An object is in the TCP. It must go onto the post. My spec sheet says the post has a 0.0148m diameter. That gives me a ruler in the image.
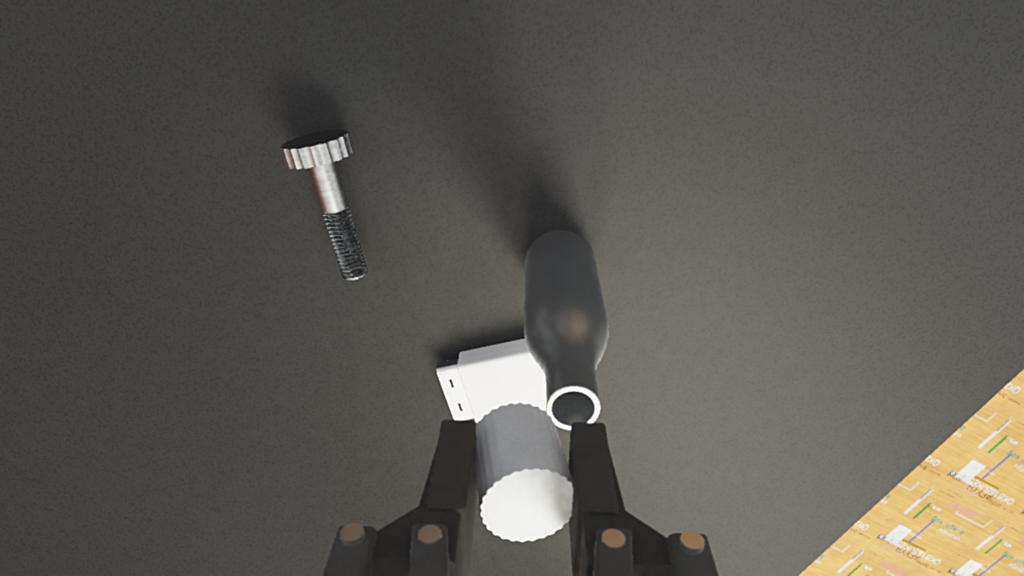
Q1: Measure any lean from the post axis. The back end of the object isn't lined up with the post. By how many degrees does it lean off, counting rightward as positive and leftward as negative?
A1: +9°

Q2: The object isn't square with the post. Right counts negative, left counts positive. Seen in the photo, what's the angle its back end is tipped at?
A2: -9°

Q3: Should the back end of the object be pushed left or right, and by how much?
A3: Left, 9°

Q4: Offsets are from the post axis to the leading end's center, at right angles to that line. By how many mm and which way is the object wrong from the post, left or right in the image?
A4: 16 mm left
